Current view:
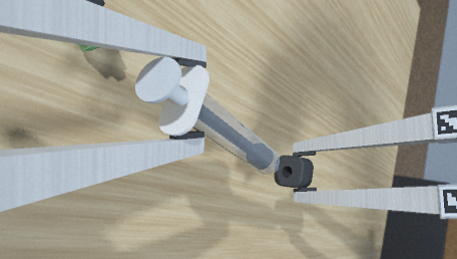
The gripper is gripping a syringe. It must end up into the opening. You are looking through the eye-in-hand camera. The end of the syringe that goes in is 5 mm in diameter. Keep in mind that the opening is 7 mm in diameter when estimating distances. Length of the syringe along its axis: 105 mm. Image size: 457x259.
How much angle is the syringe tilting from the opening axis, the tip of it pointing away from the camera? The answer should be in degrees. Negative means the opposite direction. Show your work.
Tip at (275, 168)
50 mm back along its center line: (233, 136)
If it were straight, that would be at (223, 160)
The difference has a component of 5.1 px toward the camera
At about 1.82 px/mm, that's 5.1 / 1.82 = 2.8 mm
Its rear end leans asin(2.8 / 50) = 3° that way, so its tip points away from the camera
So: 3
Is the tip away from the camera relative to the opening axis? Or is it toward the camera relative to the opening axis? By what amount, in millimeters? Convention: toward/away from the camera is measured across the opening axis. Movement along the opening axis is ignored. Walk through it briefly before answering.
Tip at (275, 168), opening at (286, 171)
Gap along the axis ≈ 15.4 mm
Pushed straight in, it lands at (287, 169)
Its miss has a component of 0.5 px toward the camera
Scale that way ≈ 1.47 px/mm
Offset = 0.5 / 1.47 = 0.3 mm
So: Toward, 0.3 mm
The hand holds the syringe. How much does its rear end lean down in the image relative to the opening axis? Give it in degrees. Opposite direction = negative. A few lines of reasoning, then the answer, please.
Tip at (275, 168)
50 mm back along its center line: (233, 136)
If it were straight, that would be at (223, 160)
The difference has a component of 25.4 px up in the image
At about 2.2 px/mm, that's 25.4 / 2.2 = 11.5 mm
Its rear end leans asin(11.5 / 50) = 13° that way, so its tip points down in the image
So: -13
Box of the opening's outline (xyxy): [281, 165, 292, 177]
